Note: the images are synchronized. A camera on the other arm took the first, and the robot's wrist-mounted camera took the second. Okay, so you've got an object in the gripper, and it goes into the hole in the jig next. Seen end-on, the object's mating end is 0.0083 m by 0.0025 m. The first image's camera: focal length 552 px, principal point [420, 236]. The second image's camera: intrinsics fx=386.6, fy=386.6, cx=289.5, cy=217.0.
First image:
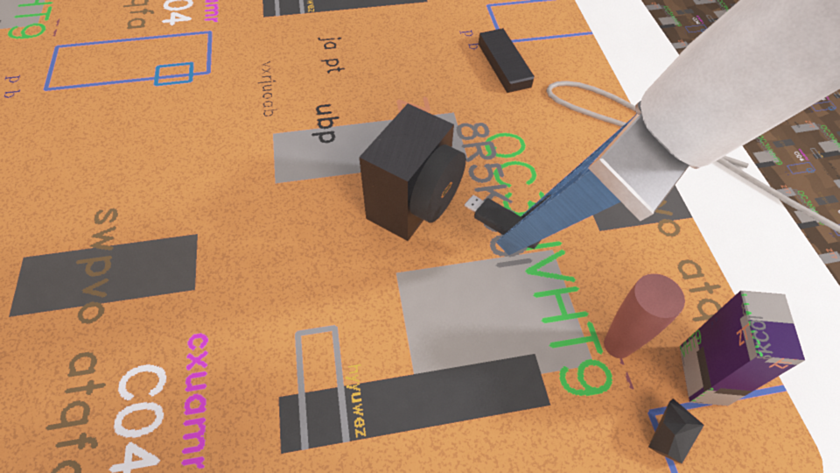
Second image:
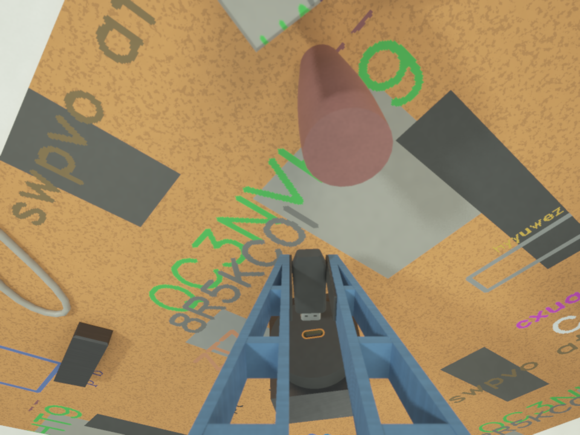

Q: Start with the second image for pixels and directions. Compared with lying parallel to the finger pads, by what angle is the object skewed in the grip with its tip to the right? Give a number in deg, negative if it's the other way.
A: 3
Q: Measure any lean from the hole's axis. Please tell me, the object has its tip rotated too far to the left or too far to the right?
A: Too far to the left.
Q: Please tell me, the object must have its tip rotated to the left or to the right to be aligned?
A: To the right.
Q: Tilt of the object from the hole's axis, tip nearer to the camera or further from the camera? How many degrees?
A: further, 1°
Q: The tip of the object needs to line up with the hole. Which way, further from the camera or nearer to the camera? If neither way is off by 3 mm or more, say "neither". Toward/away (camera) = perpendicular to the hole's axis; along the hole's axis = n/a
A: neither
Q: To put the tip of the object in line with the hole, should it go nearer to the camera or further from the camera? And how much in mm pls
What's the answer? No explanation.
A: further, 1 mm
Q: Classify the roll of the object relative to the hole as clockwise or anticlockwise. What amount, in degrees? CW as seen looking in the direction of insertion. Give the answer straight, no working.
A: clockwise, 3°
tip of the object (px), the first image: [468, 200]
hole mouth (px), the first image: [446, 189]
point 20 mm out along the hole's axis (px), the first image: [482, 207]
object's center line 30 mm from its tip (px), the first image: [521, 231]
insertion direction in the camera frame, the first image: [-0.85, -0.45, 0.27]
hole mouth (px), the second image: [313, 333]
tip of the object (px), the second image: [310, 318]
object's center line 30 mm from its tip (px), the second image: [309, 270]
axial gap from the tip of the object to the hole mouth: 13 mm
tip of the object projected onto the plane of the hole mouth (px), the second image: [314, 334]
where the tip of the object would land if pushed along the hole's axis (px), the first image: [446, 189]
